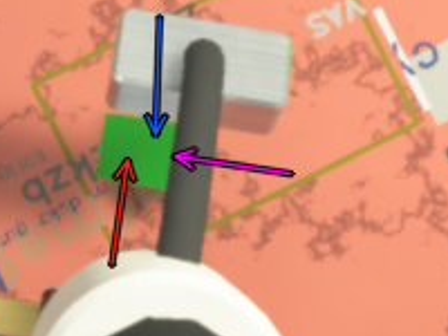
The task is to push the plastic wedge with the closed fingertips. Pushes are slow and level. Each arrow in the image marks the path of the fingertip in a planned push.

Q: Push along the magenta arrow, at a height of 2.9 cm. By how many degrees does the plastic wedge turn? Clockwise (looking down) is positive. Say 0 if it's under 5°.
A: 0
